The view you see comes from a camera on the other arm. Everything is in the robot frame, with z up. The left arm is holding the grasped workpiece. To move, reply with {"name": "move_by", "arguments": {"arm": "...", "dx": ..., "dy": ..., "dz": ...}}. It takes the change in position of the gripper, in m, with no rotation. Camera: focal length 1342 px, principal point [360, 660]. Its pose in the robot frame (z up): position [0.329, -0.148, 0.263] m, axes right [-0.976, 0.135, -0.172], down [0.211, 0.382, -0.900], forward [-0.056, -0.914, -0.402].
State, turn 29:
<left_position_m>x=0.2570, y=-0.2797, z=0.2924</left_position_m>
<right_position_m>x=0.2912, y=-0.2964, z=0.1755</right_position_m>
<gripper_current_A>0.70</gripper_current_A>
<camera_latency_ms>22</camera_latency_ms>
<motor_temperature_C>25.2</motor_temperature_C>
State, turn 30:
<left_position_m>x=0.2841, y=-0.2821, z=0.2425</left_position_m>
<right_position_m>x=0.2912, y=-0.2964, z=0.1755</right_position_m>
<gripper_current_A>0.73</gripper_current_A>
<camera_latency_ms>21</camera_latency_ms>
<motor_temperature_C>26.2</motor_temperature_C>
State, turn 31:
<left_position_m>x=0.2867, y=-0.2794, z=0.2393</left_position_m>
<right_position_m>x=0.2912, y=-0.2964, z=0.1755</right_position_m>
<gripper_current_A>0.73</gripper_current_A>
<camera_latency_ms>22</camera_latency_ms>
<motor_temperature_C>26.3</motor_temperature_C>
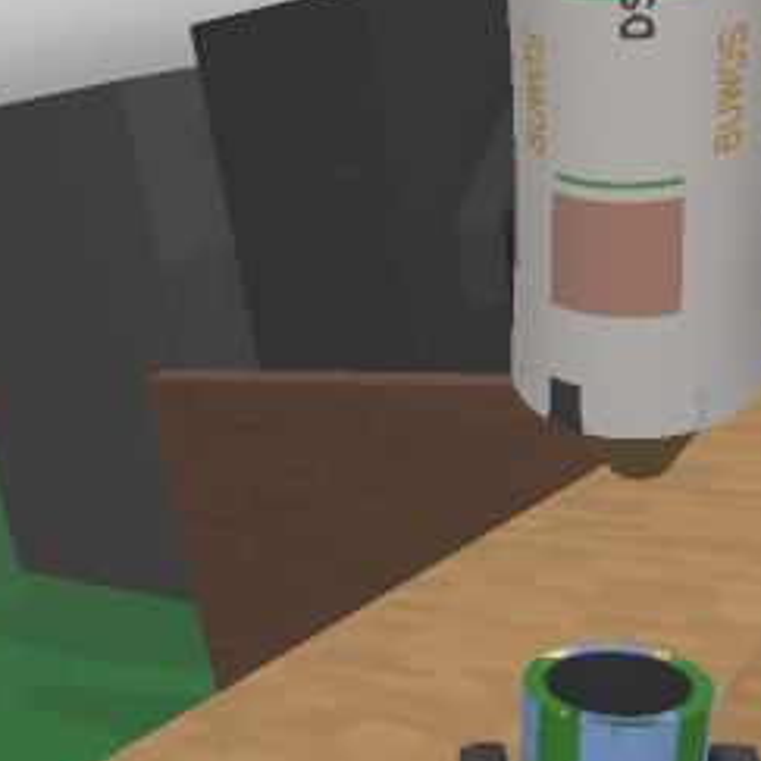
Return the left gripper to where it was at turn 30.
{"name": "move_by", "arguments": {"arm": "left", "dx": -0.0026, "dy": -0.0027, "dz": 0.0032}}
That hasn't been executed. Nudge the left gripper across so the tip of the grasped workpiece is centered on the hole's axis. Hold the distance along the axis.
{"name": "move_by", "arguments": {"arm": "left", "dx": 0.0018, "dy": 0.0032, "dz": 0.0001}}
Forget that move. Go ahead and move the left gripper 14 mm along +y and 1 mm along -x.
{"name": "move_by", "arguments": {"arm": "left", "dx": -0.0010, "dy": 0.0140, "dz": 0.0000}}
